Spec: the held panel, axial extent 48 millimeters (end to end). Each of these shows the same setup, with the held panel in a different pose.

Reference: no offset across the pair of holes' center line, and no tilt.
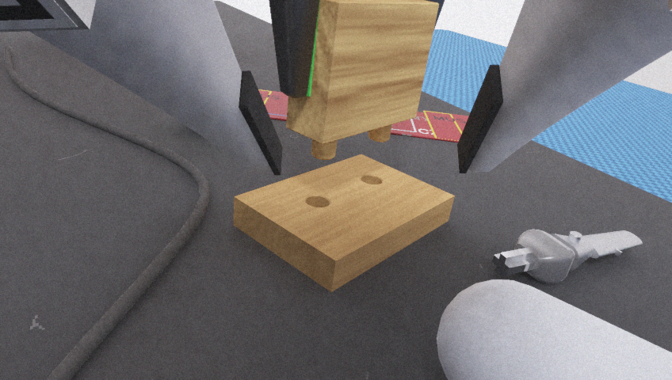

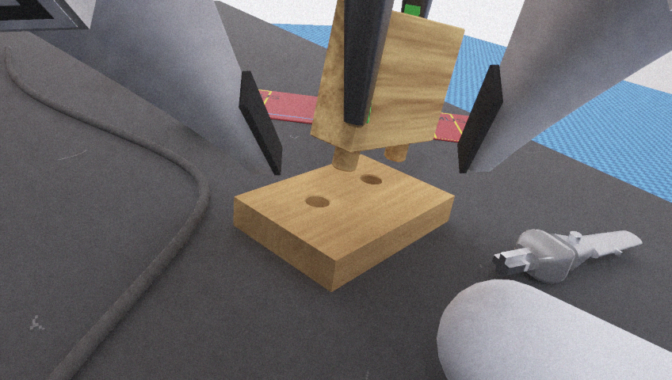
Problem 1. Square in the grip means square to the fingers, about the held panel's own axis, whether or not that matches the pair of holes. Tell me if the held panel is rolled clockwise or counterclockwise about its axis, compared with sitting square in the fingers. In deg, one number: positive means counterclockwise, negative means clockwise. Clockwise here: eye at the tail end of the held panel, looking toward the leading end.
-22
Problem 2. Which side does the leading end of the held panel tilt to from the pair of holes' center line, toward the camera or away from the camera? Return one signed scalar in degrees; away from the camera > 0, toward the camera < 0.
-6
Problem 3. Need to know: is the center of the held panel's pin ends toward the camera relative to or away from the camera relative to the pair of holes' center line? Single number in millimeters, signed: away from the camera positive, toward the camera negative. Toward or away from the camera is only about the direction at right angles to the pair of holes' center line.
-4.7
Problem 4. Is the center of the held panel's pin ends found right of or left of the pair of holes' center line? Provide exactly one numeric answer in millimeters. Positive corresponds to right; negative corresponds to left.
6.9

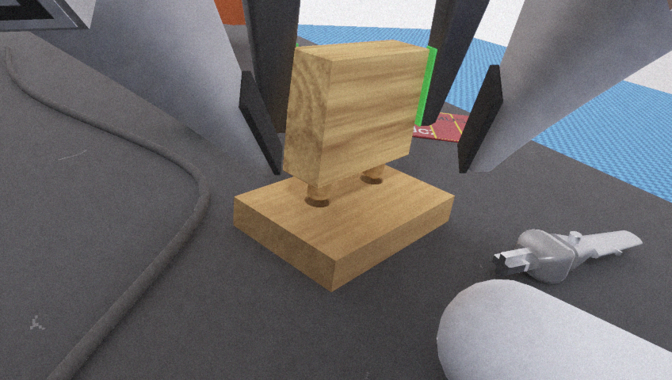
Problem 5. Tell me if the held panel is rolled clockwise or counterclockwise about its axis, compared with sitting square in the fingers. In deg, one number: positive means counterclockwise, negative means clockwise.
22
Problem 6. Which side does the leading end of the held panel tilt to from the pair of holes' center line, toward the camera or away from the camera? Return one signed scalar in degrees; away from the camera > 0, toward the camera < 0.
0
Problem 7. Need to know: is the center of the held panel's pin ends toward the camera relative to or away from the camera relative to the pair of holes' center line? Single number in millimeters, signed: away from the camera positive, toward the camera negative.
0.0
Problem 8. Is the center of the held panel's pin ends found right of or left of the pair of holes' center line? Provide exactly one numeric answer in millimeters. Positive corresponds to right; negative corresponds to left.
0.0
